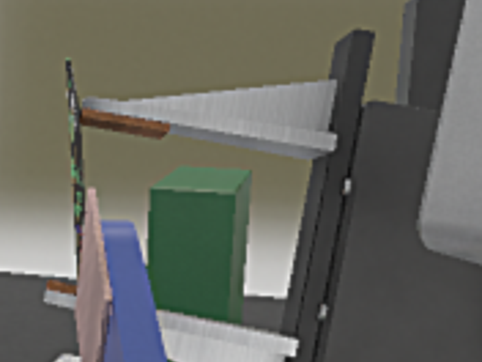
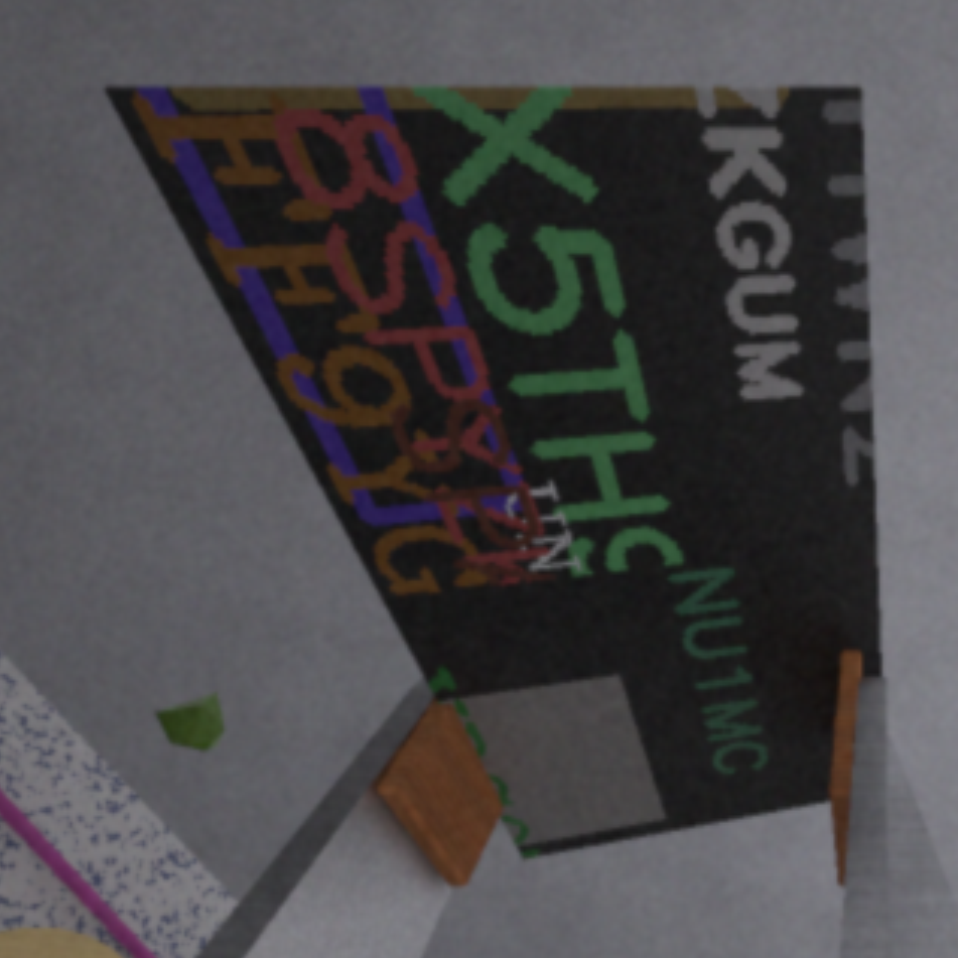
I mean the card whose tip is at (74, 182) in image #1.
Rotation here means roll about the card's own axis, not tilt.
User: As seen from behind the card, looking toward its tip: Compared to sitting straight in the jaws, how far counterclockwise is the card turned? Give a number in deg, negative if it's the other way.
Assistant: -14
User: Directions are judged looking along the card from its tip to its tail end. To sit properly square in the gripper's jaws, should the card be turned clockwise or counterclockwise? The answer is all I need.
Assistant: Clockwise
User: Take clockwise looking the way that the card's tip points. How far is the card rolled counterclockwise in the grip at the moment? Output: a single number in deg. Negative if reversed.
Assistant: -14
